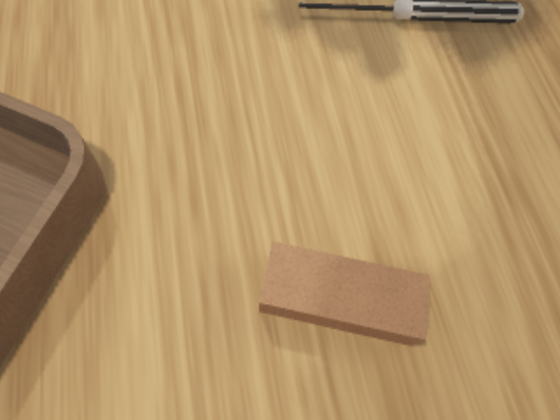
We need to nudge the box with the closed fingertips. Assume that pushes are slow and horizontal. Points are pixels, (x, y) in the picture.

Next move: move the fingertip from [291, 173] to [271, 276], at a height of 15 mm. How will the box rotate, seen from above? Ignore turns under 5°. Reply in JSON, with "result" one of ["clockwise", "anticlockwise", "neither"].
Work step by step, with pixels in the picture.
In the picture, it goes mostly down.
The center of mass is at [341, 293].
The push's line passes left of the center of mass.
Pushing down, left of the center of mass, turns it counterclockwise.
Answer: {"result": "anticlockwise"}
